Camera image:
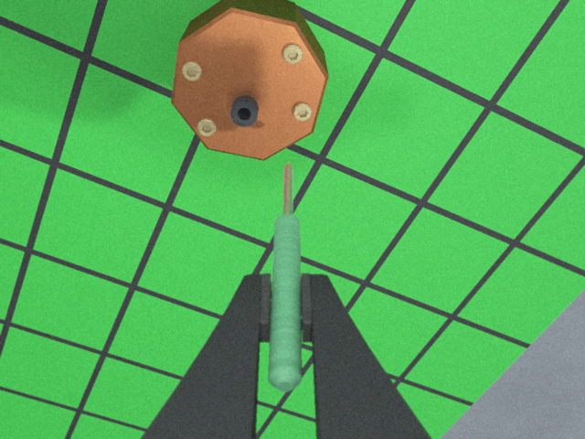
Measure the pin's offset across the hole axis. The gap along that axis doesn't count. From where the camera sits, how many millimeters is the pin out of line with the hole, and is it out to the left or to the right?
15.3 mm, to the right
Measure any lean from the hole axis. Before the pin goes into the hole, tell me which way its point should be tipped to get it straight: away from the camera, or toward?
Away
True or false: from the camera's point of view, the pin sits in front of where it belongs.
False
